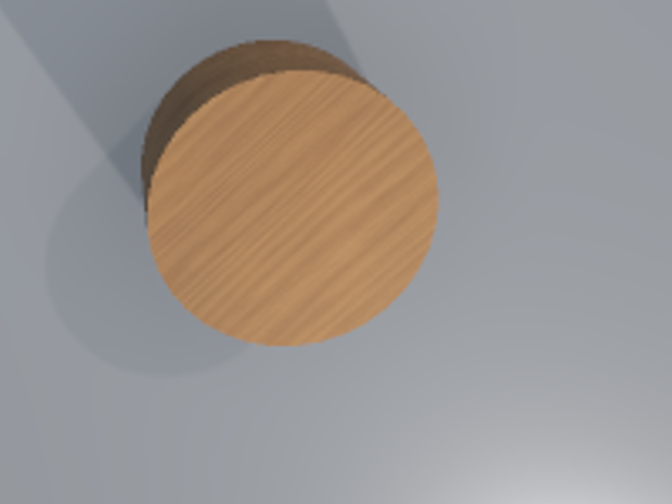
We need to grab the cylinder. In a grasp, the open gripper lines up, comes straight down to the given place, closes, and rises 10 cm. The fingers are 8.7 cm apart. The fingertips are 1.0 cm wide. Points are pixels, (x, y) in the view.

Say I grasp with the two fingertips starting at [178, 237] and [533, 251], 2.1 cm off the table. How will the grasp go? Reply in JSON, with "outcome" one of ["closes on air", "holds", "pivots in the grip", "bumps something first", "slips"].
{"outcome": "bumps something first"}
